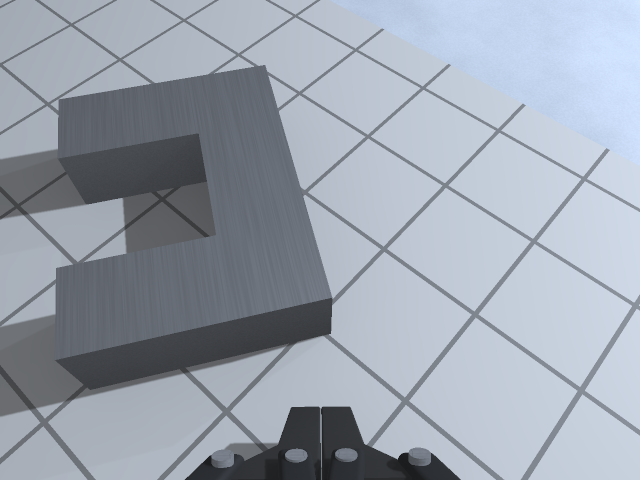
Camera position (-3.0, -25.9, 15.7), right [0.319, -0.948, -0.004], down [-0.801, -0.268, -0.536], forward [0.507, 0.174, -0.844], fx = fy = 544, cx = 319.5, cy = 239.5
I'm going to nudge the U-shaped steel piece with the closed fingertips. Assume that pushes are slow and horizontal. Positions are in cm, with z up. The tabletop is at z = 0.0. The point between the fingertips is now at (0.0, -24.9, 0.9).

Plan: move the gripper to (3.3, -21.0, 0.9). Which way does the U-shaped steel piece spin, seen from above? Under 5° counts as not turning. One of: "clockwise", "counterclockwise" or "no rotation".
no rotation
